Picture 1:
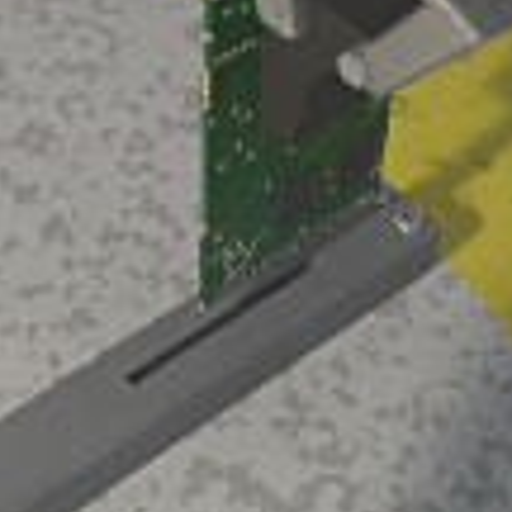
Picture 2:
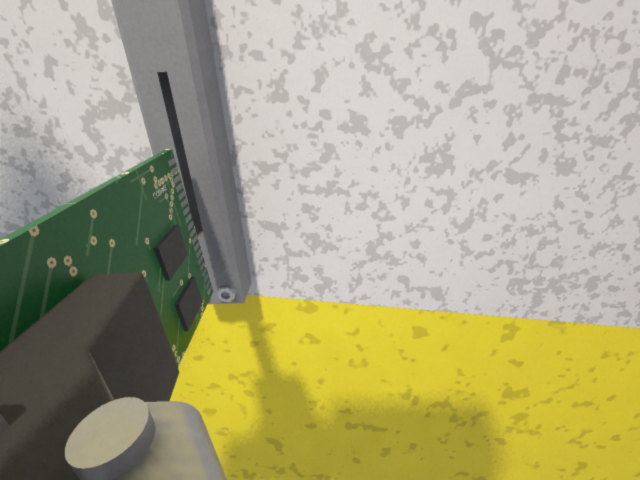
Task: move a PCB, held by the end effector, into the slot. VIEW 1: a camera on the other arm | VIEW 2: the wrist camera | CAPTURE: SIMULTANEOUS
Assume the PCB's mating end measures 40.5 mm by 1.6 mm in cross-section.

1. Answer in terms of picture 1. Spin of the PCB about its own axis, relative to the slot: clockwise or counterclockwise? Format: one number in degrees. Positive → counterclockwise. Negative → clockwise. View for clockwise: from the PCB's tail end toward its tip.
2

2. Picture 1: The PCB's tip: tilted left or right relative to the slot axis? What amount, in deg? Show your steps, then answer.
Tip at (291, 249)
20 mm back along its center line: (299, 166)
If it were straight, that would be at (298, 170)
The difference has a component of 1.6 px right
At about 6.24 px/mm, that's 1.6 / 6.24 = 0.3 mm
Its tail end leans asin(0.3 / 20) = 1° that way, so its tip points left
Final answer: 1 degree left

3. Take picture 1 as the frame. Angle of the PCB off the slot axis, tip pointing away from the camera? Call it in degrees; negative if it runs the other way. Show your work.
If it were straight, the PCB would be seen about 40° from end-on
It's seen about 42° from end-on
Its tail end leans 42 - 40 = 2° farther from the camera, so its tip points closer to the camera
Final answer: -2

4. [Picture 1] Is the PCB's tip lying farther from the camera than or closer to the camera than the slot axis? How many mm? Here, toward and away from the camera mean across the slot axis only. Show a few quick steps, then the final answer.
Picture 1: tip at (291, 249), slot at (225, 318)
Picture 2: tip at (192, 228), slot at (183, 163)
Let g be the gap along the axis, d the offset away from picture 1's camera, and s the offset to the right in picture 1
s ≈ 10.7 mm
In picture 1 it looks 12.1 mm out along the axis: 0.59 g + 0.8 d - 0.03 s = 12.1
In picture 2 it looks 7.4 mm out along the axis: 0.44 g - 0.35 d + 0.82 s = 7.4
Solving: g = 5.8 mm, d = 11.2 mm
Final answer: 11.2 mm farther
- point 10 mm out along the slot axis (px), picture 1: (226, 282)
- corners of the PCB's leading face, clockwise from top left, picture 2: (165, 149), (172, 149), (213, 290), (208, 290)
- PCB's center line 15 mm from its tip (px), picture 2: (169, 258)
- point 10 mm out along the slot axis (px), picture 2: (165, 173)
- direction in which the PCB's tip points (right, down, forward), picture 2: [-0.01, -0.47, 0.88]
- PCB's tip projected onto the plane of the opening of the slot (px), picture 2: (200, 219)
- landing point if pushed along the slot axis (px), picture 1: (290, 270)
